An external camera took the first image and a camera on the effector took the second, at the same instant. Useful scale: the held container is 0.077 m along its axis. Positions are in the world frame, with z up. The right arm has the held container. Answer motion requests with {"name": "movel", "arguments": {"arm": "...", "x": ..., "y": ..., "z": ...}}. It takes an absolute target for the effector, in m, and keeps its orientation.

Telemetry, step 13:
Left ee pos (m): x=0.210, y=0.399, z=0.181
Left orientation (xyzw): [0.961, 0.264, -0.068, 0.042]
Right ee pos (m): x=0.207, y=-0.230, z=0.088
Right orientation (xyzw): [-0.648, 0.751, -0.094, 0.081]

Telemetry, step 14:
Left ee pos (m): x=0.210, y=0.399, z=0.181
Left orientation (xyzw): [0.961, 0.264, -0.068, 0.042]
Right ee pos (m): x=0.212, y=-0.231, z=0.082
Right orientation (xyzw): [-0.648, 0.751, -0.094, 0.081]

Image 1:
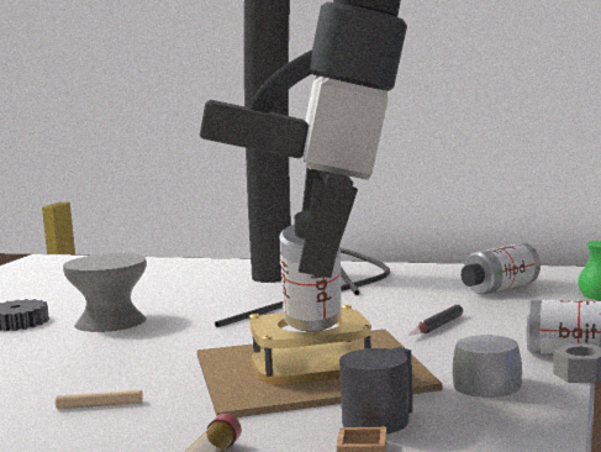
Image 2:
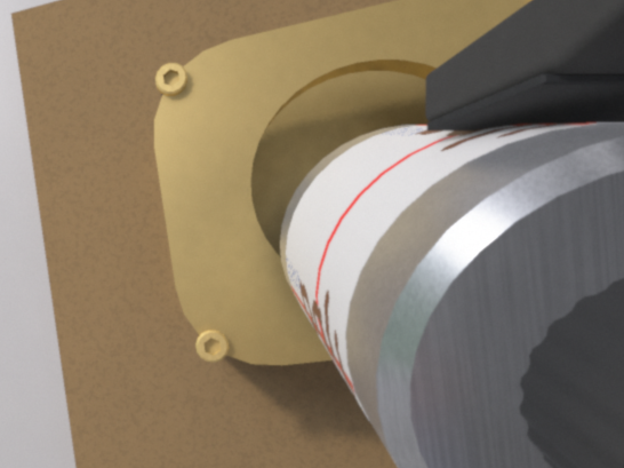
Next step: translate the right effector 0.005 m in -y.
{"name": "movel", "arguments": {"arm": "right", "x": 0.212, "y": -0.236, "z": 0.082}}
